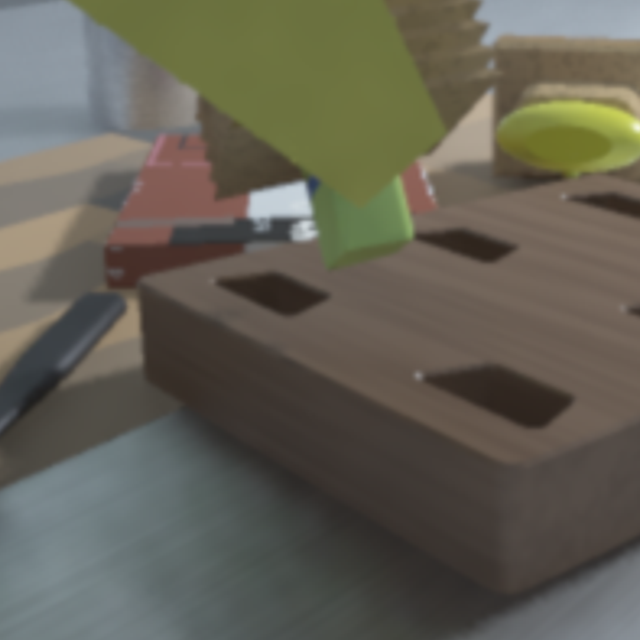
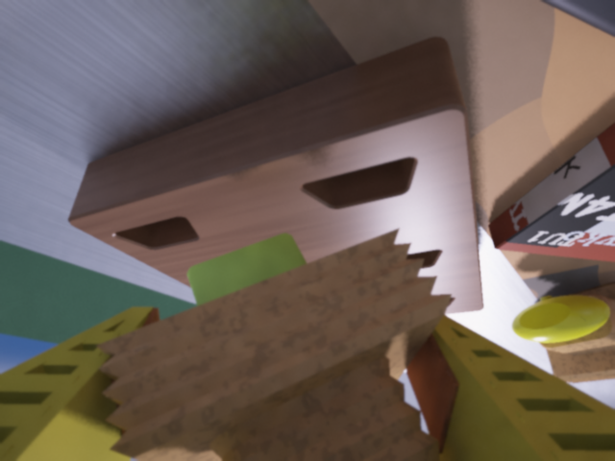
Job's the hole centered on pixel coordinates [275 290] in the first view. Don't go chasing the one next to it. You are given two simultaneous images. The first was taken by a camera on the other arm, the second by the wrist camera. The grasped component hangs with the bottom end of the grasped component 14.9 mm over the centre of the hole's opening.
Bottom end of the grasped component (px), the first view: [370, 253]
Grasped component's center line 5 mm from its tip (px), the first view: [363, 225]
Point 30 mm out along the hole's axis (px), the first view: [268, 135]
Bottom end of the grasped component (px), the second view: [242, 262]
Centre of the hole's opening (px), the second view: [361, 187]
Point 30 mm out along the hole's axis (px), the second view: [371, 307]
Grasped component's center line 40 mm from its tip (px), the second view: [310, 420]
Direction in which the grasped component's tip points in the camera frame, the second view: [-0.41, -0.73, 0.55]
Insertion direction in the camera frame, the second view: [0.02, -0.88, 0.48]
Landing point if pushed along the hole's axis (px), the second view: [247, 212]
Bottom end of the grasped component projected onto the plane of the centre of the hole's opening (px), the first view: [371, 337]
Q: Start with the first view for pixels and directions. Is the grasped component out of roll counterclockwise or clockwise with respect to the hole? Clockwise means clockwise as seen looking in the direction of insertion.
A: Clockwise
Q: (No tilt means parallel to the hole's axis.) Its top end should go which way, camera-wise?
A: Toward the camera.
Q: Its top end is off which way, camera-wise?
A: Away from the camera.
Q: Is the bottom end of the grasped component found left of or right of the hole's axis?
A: Right
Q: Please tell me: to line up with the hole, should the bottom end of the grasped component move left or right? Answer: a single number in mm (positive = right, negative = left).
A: -17
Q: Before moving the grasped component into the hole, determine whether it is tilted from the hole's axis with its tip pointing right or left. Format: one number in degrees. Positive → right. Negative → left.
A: 11.8
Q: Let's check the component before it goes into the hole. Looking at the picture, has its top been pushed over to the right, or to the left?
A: Left
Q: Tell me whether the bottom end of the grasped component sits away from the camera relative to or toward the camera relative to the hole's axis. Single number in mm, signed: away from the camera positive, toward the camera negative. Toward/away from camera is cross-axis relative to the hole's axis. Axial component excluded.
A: -27
